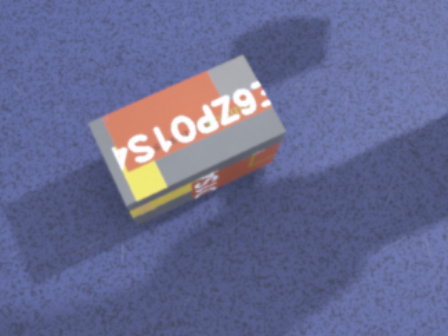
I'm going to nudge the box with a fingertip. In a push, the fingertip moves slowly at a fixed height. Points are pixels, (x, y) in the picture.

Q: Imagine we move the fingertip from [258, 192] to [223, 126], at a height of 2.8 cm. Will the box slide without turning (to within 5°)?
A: No.
